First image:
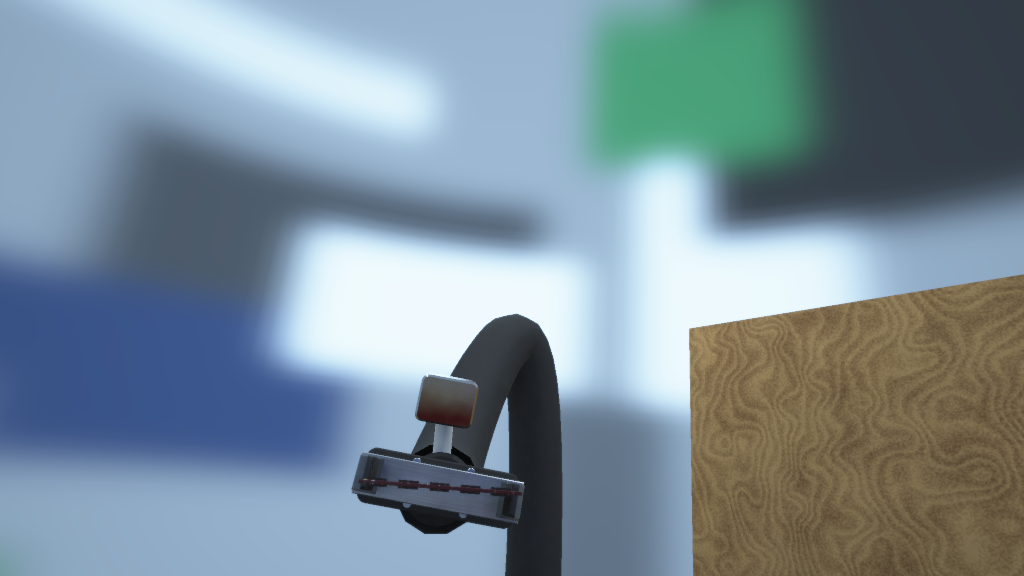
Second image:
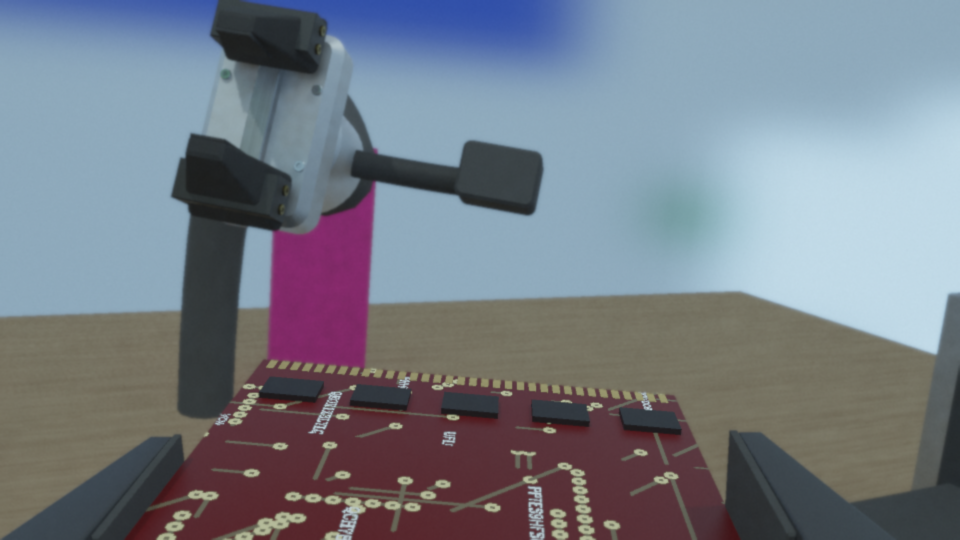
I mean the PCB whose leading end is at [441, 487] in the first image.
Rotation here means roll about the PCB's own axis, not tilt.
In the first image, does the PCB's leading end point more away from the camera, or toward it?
toward
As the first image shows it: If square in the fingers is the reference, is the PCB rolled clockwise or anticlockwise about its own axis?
anticlockwise
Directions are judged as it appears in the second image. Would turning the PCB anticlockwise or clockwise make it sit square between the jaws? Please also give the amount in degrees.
anticlockwise, 6°
